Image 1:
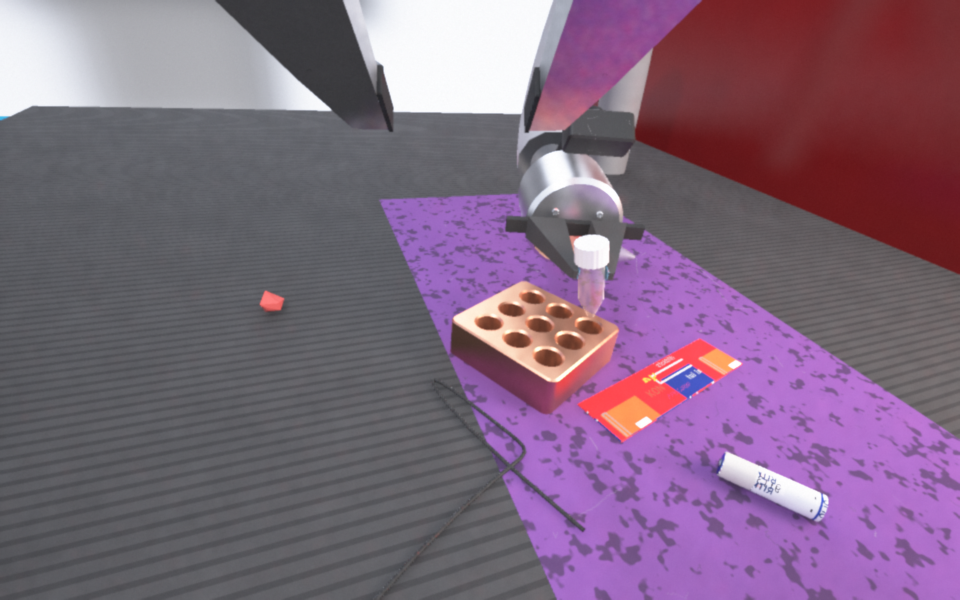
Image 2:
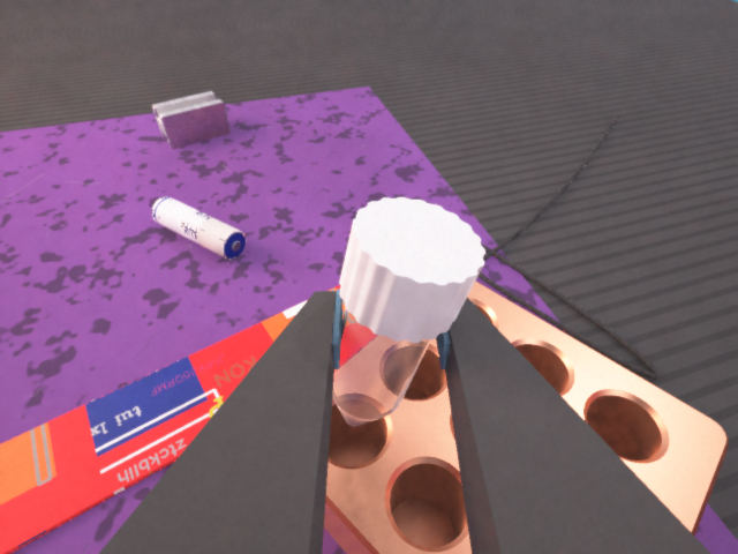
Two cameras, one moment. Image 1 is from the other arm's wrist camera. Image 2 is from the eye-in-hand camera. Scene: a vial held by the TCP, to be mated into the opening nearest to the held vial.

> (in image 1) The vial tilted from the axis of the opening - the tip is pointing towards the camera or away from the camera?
Away
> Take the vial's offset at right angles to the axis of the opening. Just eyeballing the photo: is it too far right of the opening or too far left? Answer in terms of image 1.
It's too far left.
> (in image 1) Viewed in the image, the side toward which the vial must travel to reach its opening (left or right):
Right
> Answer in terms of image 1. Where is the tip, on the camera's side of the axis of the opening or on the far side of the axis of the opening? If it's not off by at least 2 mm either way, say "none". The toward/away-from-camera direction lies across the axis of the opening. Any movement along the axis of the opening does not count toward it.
none
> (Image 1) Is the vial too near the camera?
No
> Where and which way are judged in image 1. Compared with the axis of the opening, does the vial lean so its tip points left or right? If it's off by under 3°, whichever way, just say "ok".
Right
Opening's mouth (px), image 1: (589, 325)
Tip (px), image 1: (590, 315)
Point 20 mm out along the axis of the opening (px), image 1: (595, 302)
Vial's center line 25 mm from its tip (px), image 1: (591, 286)
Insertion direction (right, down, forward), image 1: [-0.08, 0.84, 0.53]
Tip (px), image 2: (353, 418)
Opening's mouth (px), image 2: (352, 428)
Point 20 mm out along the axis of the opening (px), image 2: (350, 388)
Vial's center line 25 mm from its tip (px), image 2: (375, 359)
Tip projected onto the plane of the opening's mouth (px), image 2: (354, 433)
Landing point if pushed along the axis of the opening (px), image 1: (588, 324)
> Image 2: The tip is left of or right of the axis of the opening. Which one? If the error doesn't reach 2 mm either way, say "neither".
neither
